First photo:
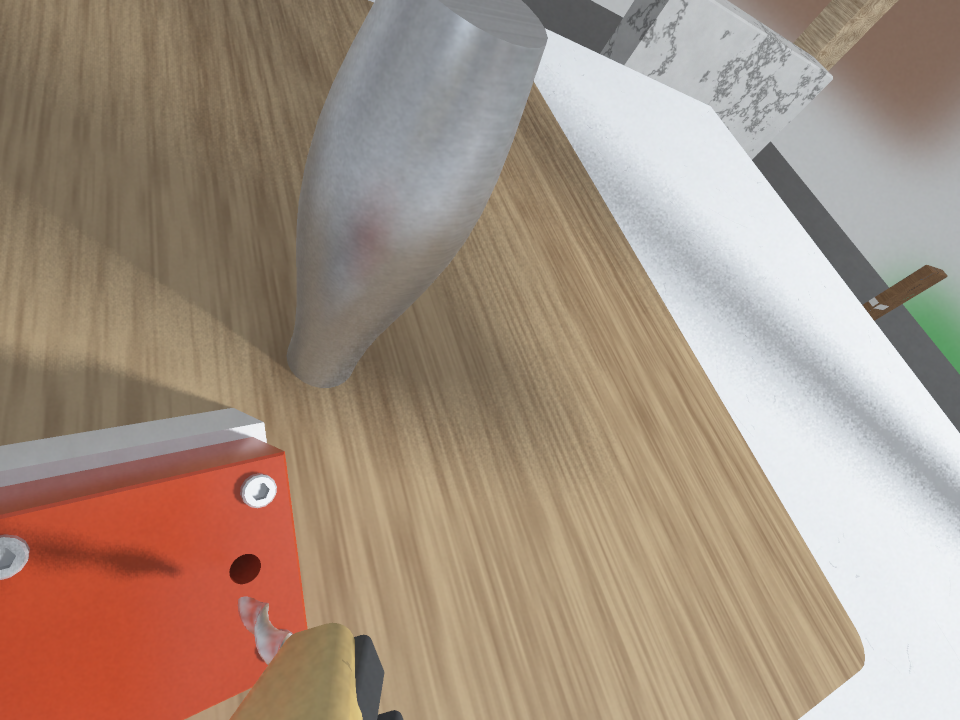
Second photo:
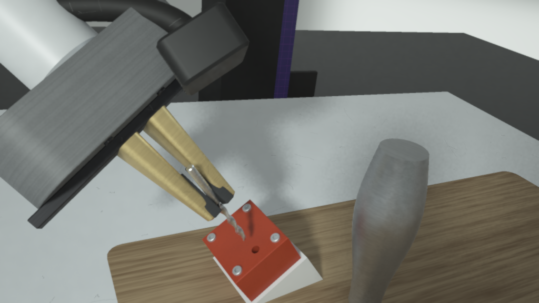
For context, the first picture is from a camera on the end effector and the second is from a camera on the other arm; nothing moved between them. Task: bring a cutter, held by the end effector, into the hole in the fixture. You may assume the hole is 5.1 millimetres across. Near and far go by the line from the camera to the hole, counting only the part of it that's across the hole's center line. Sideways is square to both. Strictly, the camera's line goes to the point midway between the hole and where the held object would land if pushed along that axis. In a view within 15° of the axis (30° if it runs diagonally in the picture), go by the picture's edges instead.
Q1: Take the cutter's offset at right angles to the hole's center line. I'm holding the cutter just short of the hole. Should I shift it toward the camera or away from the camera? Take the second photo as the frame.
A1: I should shift it toward the camera.
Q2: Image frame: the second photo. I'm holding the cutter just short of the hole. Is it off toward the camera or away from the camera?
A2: It's off away from the camera.
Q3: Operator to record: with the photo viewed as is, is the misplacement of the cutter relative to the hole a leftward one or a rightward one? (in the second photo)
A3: Leftward
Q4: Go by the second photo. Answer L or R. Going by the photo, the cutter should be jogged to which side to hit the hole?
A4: R
